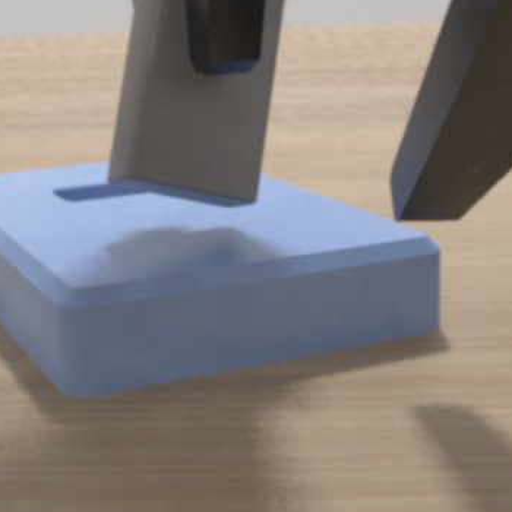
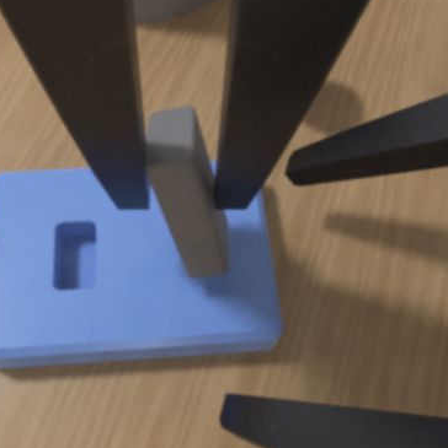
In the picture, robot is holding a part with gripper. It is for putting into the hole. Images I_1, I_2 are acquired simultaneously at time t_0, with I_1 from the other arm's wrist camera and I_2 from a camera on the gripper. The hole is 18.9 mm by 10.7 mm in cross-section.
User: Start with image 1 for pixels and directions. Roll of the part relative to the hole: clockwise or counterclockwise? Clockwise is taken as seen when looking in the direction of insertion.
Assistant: Clockwise

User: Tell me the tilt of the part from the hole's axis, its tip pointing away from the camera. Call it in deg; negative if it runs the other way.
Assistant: -19

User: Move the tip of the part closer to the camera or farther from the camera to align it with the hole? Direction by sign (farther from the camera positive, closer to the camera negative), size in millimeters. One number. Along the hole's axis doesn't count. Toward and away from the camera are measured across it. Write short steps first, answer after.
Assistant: Image 1: tip at (180,194), hole at (114,189)
Image 2: tip at (208,247), hole at (75,254)
Let g be the gap along the axis, d the offset away from image 1's camera, and s the offset to the right in image 1
s ≈ 9.6 mm
In image 1 it looks -1.1 mm out along the axis: 0.98 g + 0.21 d - 0.01 s = -1.1
In image 2 it looks 31.0 mm across the axis (right is positive): -0.75 d + 0.66 s = 31.0
Solving: g = 6.0 mm, d = -32.9 mm
Answer: +32.9

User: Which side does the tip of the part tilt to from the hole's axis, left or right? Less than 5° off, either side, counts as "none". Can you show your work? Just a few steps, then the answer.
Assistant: Tip at (180,194)
10 mm back along its center line: (191,120)
If it were straight, that would be at (178,119)
The difference has a component of 14.4 px right
At about 7.56 px/mm, that's 14.4 / 7.56 = 1.9 mm
Its top leans asin(1.9 / 10) = 11° that way, so its tip points left
Answer: Left
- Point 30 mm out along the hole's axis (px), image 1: (106,2)
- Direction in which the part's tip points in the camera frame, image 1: [-0.15, 0.98, -0.15]
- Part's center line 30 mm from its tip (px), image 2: (178,161)
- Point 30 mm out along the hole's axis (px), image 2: (54,200)
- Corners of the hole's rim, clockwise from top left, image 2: (56,222), (96,220), (95,287), (53,290)
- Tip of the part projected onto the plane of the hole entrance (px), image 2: (207,256)
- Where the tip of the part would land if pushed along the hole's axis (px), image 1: (182,237)

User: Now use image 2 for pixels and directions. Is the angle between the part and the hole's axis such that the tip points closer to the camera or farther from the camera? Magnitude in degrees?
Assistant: Closer, 19°

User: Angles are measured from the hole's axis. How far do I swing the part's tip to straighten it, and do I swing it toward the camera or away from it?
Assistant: 19°, away from the camera
